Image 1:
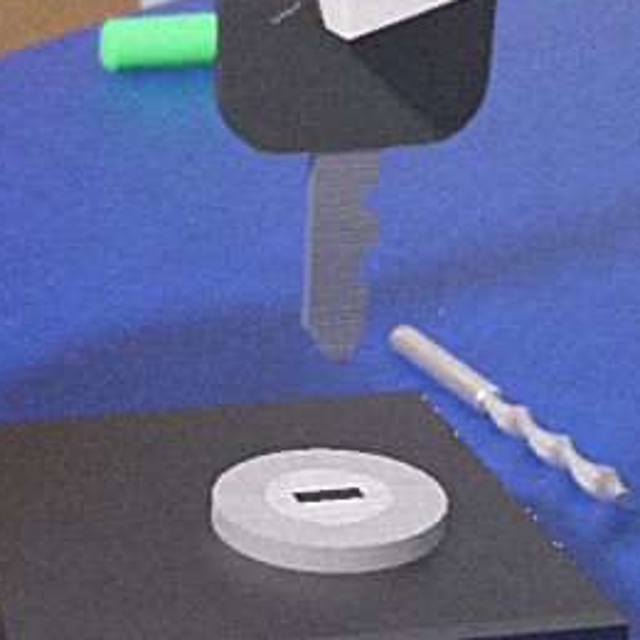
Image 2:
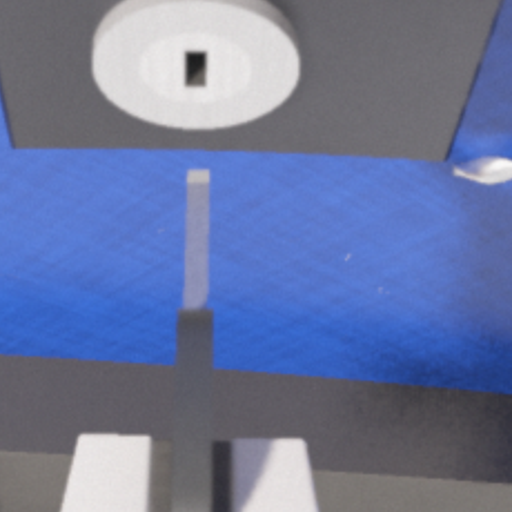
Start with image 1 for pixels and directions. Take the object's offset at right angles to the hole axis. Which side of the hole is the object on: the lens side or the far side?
the far side
